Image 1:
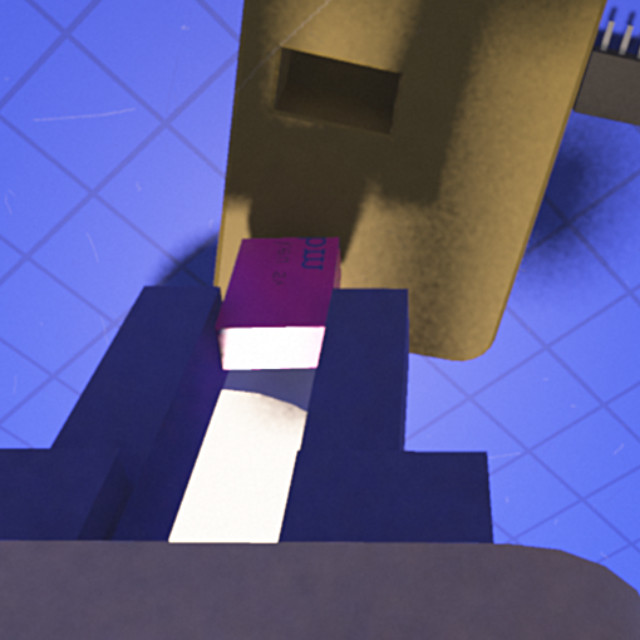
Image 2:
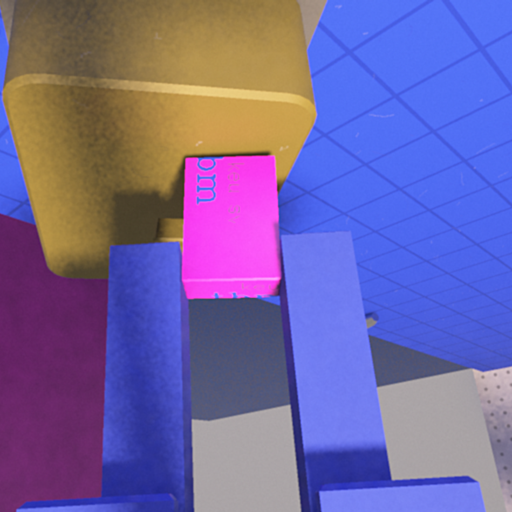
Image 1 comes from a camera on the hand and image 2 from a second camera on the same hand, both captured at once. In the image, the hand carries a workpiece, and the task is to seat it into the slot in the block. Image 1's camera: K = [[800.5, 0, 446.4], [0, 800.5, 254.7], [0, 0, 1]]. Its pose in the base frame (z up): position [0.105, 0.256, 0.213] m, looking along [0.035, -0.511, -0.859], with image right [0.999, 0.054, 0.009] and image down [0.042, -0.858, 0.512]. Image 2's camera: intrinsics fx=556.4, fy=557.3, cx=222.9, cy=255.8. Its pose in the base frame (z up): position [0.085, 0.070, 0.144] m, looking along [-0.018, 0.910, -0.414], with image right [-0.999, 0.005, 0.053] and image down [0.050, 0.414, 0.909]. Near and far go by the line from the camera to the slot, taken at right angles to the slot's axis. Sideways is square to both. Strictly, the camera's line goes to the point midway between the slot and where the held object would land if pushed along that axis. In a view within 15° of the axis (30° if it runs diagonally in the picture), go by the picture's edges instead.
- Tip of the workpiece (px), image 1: (292, 256)
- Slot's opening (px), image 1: (337, 93)
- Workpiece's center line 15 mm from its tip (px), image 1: (284, 300)
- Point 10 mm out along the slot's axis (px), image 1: (330, 113)
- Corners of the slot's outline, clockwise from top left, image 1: (281, 47), (402, 75), (389, 135), (272, 110)
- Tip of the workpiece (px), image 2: (230, 168)
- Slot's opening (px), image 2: (196, 231)
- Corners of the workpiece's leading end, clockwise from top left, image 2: (185, 157), (274, 154), (273, 179), (189, 181)
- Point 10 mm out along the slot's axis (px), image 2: (197, 264)
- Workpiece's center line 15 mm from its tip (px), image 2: (231, 228)
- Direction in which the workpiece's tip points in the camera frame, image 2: [0.00, -0.90, 0.44]
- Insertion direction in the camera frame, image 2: [-0.05, -0.91, 0.41]
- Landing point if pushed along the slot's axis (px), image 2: (230, 159)
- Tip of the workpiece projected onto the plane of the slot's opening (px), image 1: (294, 250)
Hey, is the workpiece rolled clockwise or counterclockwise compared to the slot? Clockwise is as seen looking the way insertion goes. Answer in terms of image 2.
Counterclockwise
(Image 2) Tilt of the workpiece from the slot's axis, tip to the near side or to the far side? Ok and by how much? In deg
2° to the far side
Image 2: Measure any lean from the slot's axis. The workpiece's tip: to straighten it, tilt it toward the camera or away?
Toward, by 2°.
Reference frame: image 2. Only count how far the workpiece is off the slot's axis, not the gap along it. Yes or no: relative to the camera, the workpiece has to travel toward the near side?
No
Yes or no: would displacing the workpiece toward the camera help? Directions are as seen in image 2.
No
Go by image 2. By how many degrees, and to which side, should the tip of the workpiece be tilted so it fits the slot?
3° to the left
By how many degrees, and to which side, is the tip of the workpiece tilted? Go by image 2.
3° to the right
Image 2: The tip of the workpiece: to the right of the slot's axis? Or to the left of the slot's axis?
Right
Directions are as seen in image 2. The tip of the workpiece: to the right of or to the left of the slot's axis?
Right
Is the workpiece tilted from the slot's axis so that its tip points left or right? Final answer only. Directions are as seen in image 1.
Left
